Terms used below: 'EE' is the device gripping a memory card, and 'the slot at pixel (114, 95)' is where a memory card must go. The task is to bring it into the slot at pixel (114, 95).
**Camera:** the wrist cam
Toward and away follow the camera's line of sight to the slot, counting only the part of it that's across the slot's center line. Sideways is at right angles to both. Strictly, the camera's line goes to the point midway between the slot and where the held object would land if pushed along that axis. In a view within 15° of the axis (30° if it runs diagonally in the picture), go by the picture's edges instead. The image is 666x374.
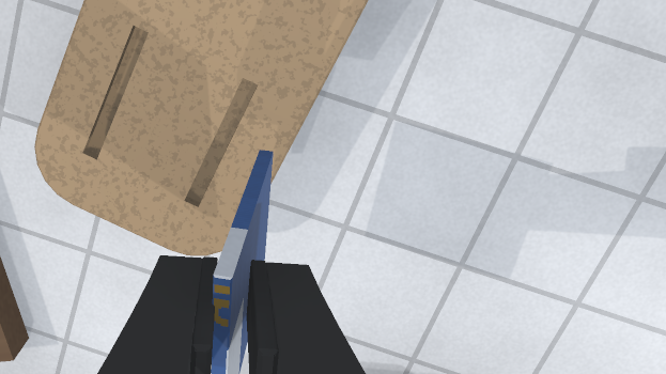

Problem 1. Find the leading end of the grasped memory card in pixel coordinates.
(261, 217)
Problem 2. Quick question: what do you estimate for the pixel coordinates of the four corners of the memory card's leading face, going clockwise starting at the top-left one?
(259, 149), (273, 150), (263, 278), (251, 277)
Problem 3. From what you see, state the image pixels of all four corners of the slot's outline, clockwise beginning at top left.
(133, 25), (148, 32), (96, 159), (82, 153)
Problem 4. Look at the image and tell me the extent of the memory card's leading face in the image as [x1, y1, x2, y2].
[251, 149, 273, 278]
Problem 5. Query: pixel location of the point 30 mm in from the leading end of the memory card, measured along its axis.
(222, 349)
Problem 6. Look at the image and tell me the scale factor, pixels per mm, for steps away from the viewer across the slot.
5.5
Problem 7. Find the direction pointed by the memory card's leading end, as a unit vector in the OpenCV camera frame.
[0.21, -0.43, 0.88]
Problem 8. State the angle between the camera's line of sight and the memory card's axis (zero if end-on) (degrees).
33°
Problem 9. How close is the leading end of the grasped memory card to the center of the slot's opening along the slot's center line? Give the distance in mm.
10 mm
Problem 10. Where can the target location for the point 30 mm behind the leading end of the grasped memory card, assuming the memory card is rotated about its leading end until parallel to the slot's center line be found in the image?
(245, 326)
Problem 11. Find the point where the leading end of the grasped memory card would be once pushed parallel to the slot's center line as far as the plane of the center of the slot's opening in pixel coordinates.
(265, 194)
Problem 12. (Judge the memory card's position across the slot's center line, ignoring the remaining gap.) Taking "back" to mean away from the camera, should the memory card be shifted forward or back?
forward
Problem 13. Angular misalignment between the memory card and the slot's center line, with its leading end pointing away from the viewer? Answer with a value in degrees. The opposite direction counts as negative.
-8
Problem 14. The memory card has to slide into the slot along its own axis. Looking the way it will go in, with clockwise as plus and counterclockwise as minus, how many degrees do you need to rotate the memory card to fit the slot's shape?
+21°
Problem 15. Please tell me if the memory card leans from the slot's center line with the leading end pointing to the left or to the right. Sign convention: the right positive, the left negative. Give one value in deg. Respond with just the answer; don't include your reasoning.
1
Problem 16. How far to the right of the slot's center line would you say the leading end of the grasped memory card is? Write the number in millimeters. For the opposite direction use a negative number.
31
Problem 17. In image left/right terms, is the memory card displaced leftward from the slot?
No
